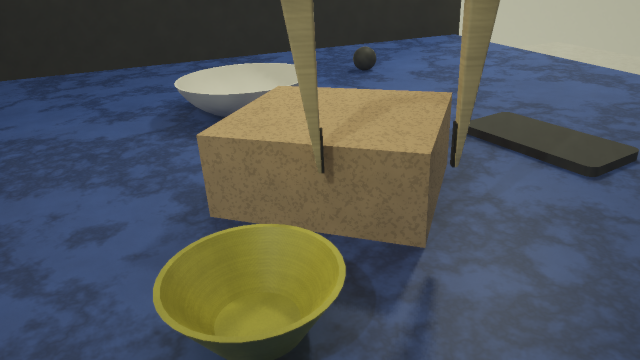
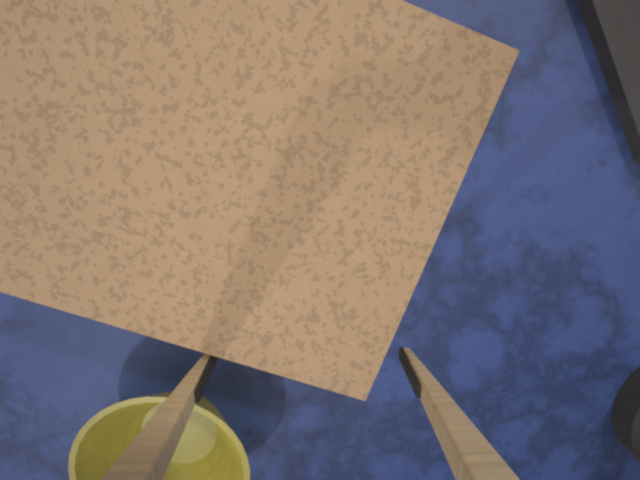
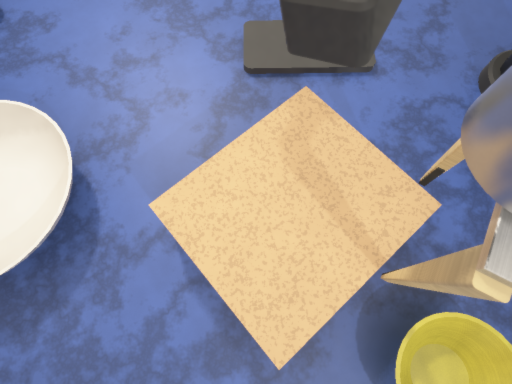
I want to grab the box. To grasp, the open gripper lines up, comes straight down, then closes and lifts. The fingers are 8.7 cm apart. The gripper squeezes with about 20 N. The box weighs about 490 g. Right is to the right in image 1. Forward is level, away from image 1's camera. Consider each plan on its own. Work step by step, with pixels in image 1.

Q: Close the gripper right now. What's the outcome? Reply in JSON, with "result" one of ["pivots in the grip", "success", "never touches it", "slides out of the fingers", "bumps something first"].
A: Open fingertips: [324, 172] and [450, 166]
Their height above the table: 5.6 cm
Way in: clear.
The fingers overlap it by 1.6 cm from their tips.
They meet a corner or a slope.
That's too steep for friction to hold.
Answer: {"result": "slides out of the fingers"}

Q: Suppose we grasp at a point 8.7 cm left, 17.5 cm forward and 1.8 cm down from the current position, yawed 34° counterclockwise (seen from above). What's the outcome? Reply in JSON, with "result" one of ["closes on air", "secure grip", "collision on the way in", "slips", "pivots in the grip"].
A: Open fingertips: [244, 130] and [316, 112]
Their height above the table: 3.8 cm
Way in: clear.
The fingers overlap it by 3.4 cm from their tips.
They meet a corner or a slope.
That's too steep for friction to hold.
Answer: {"result": "slips"}

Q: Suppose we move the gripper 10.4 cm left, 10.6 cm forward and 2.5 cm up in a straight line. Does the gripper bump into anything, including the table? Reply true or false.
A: Path of the gripper's tip: [387, 169] to [253, 99]
Height above the table: 5.6 cm to 8.1 cm
After 1.3 cm, a finger hits the box at [435, 138].
Answer: true
